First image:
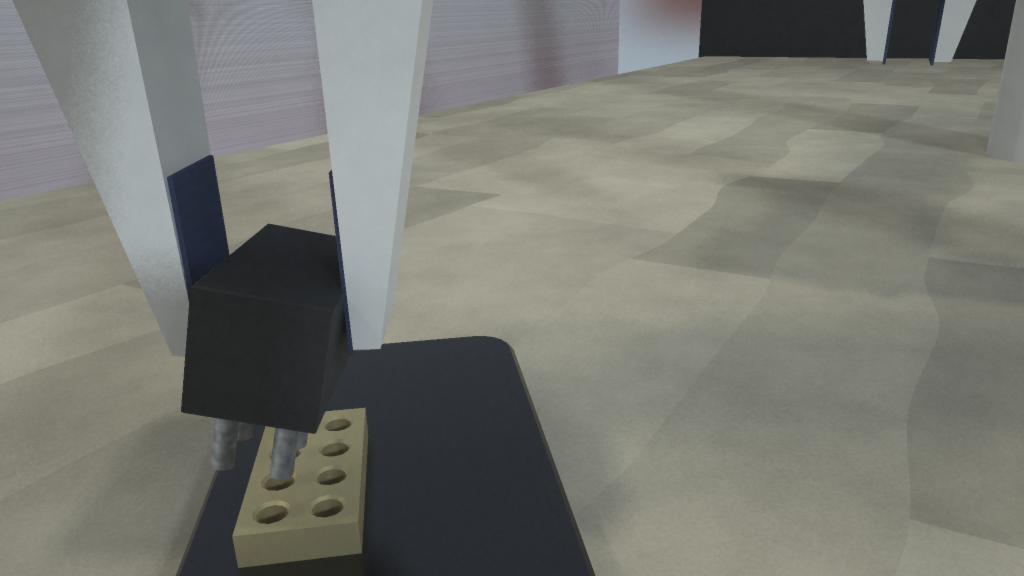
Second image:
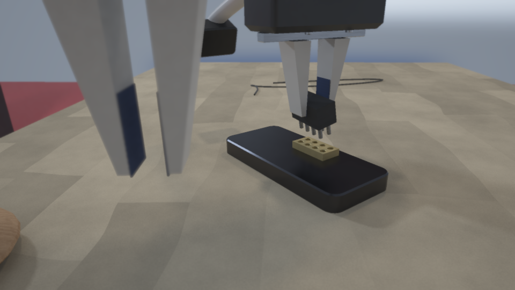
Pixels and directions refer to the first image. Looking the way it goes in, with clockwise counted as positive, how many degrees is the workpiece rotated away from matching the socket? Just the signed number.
+7
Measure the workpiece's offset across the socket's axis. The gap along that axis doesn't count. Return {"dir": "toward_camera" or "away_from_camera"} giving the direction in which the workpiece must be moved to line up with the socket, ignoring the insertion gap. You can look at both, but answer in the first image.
{"dir": "away_from_camera"}
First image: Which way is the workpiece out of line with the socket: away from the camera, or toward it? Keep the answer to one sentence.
It is out of line toward the camera.
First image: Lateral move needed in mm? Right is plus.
4.0 mm
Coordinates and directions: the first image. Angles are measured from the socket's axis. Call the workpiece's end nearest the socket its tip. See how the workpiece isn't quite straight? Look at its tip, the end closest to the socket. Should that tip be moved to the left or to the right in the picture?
Right
